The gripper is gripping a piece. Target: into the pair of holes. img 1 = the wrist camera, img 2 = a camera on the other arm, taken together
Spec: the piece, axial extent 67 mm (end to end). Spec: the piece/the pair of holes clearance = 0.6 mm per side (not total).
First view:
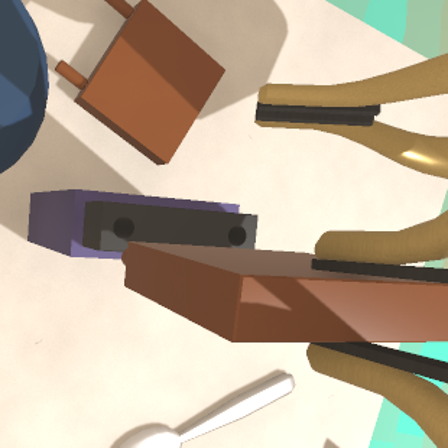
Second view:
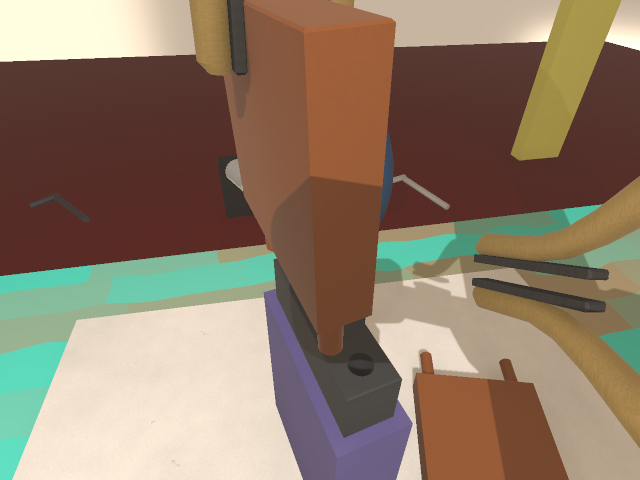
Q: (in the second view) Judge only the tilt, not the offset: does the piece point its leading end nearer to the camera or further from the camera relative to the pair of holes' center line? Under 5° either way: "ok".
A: ok

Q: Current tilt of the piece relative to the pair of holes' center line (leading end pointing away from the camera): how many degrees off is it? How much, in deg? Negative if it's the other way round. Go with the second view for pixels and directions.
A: 1

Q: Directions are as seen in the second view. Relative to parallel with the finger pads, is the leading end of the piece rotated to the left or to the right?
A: Right

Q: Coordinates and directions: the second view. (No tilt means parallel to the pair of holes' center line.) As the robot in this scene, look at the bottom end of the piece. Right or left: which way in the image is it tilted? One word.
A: right

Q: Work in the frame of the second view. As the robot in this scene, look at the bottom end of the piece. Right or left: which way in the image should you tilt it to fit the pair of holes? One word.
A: left

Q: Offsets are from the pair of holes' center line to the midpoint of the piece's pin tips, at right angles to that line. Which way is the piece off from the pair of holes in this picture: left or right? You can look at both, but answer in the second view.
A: left

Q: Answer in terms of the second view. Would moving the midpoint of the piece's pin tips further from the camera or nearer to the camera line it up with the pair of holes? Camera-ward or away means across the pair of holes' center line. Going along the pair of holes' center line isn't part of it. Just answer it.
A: Further
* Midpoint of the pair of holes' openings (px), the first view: (182, 232)
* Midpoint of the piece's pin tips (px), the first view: (192, 260)
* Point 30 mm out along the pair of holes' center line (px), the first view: (235, 237)
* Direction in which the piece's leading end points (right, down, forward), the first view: [-0.31, -0.14, 0.94]
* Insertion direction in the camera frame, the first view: [-0.32, -0.10, 0.94]
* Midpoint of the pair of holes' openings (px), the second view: (327, 309)
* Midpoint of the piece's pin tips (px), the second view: (299, 290)
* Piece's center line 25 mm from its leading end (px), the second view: (293, 212)
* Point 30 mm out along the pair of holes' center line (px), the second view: (330, 223)
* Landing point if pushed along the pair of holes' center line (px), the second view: (300, 314)
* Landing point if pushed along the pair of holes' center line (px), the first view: (177, 257)

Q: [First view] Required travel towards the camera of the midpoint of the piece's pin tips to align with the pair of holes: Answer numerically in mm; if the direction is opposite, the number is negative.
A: -0.4
